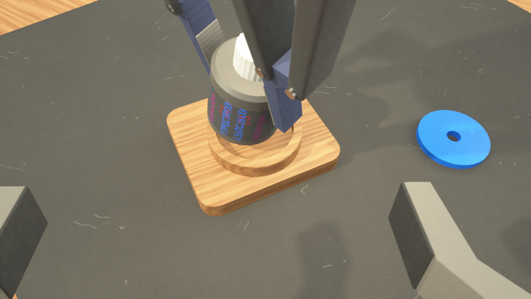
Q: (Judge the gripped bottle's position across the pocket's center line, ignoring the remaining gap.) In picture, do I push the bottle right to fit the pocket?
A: Yes
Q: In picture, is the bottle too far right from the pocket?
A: No
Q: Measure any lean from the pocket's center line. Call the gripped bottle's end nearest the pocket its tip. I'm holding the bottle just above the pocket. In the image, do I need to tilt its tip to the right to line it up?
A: Yes
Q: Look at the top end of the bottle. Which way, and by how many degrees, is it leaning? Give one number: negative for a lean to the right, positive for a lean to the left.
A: -9°
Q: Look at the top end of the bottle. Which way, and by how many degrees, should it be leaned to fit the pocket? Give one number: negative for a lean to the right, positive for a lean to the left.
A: +9°
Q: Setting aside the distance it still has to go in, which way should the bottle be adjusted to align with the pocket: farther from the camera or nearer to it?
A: Nearer
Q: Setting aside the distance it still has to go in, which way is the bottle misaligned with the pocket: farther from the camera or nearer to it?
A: Farther
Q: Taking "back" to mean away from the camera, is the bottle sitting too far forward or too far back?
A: too far back
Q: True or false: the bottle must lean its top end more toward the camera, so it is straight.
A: False
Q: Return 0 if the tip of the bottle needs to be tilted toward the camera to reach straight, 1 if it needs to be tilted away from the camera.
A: 0
